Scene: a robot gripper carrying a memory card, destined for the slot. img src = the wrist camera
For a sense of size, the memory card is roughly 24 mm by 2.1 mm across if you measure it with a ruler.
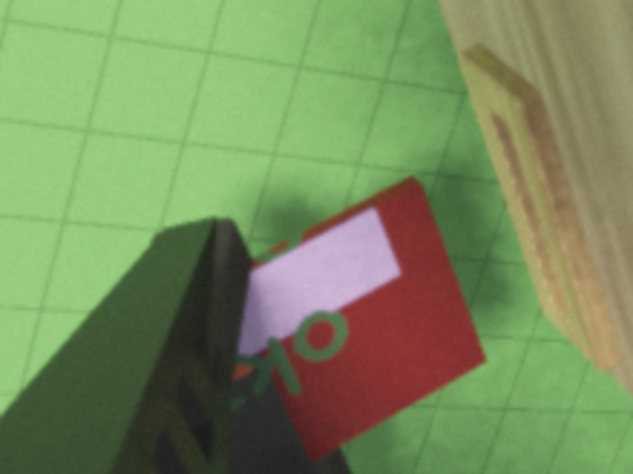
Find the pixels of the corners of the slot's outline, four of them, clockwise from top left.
(487, 106), (507, 123), (572, 323), (552, 303)

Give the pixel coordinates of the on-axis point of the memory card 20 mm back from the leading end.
(275, 368)

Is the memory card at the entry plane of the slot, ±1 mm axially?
No

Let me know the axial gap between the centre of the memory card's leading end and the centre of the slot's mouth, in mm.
9.7 mm

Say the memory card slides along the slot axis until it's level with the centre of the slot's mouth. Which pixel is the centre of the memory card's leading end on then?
(533, 226)

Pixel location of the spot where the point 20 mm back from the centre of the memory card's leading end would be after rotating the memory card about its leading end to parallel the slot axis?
(275, 368)

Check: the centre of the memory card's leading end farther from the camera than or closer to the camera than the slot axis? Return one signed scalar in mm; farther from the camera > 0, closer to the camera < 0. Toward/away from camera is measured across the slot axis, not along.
0.6
